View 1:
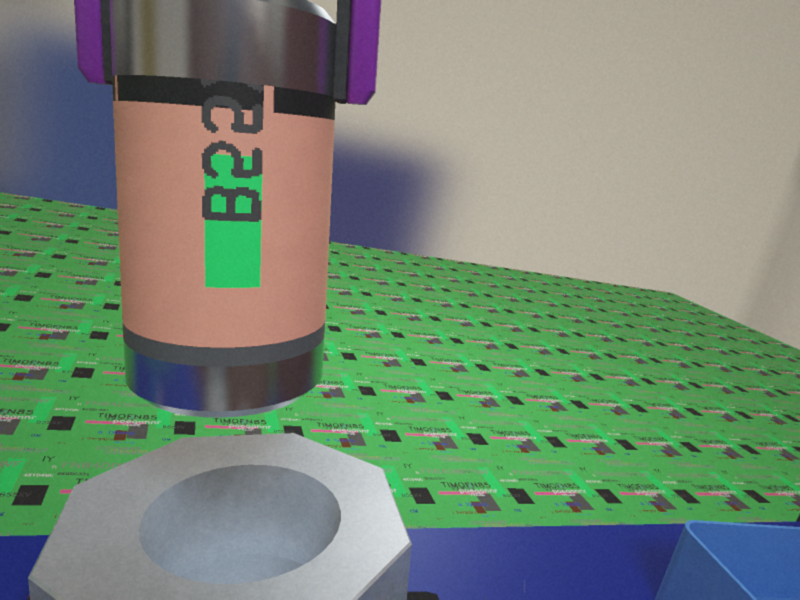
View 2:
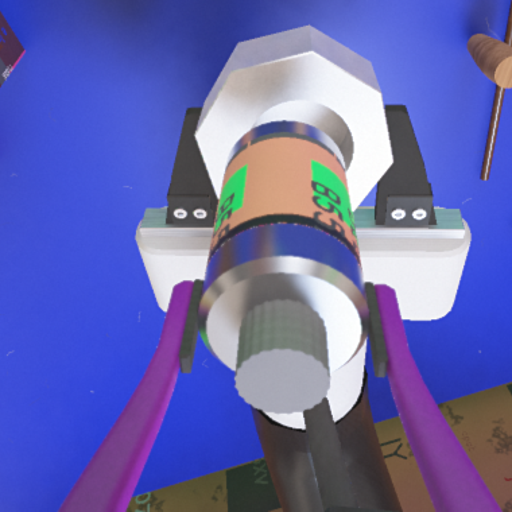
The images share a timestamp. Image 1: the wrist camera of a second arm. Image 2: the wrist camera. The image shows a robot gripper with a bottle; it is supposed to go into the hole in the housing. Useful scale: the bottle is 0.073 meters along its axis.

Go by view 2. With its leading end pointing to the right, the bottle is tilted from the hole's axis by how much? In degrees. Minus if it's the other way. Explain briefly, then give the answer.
Leading end at (285,171)
50 mm back along its center line: (283,291)
If it were straight, that would be at (283,291)
The difference has a component of 0.0 px to the right
At about 4.84 px/mm, that's 0.0 / 4.84 = 0.0 mm
Its tail end leans asin(0.0 / 50) = 0° that way
=> 0
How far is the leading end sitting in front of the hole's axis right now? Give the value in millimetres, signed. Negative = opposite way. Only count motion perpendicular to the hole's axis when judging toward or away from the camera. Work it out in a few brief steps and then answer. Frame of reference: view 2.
View 2: leading end at (285,171), hole at (299,150)
View 1: leading end at (228,380), hole at (244,515)
Let g be the gap along the axis, d the offset away from view 2's camera, and s the offset to the right in view 2
s ≈ -4.5 mm
In view 2 it looks 5.6 mm out along the axis: 0.47 g + 0.88 d + 0.02 s = 5.6
In view 1 it looks 22.7 mm out along the axis: 0.83 g - 0.55 d - 0.13 s = 22.7
Solving: g = 22.8 mm, d = -5.7 mm
=> 5.7
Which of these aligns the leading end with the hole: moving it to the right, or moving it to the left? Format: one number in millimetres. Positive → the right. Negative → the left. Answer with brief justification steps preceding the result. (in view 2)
Leading end at (285,171), hole at (299,150)
Gap along the axis ≈ 23.0 mm
Pushed straight in, it lands at (285,134)
Its miss has a component of 14.2 px to the left
Scale that way ≈ 3.18 px/mm
Offset = 14.2 / 3.18 = 4.5 mm
=> 4.5
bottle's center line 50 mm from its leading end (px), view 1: (229,83)
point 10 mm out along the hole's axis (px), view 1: (244,464)
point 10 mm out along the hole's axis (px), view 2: (300,166)
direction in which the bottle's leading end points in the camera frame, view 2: [0.03, -0.52, 0.85]
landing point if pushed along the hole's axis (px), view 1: (227,495)
